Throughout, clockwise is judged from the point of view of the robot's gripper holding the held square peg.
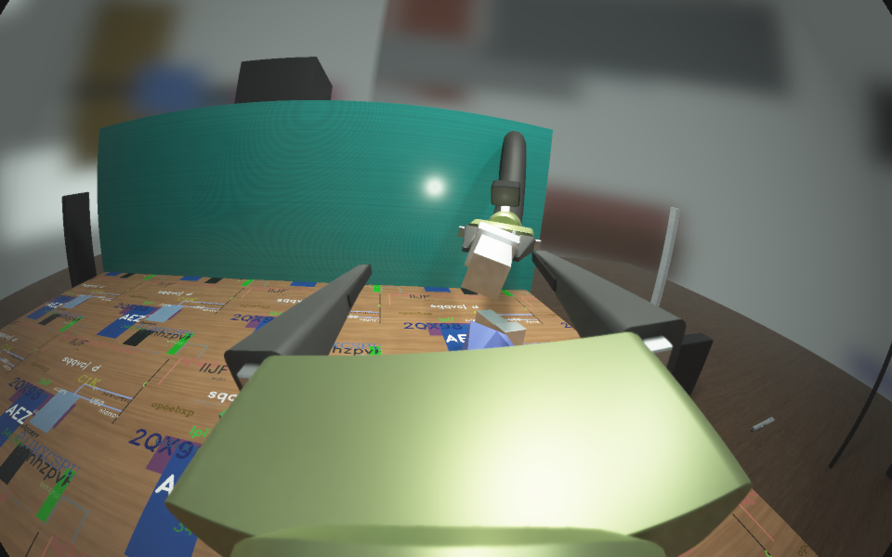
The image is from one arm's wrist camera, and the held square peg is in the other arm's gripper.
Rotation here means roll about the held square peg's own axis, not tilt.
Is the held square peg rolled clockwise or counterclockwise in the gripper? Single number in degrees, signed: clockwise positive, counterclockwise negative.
-12
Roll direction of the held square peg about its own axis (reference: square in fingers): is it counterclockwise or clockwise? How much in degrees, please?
counterclockwise, 12 degrees
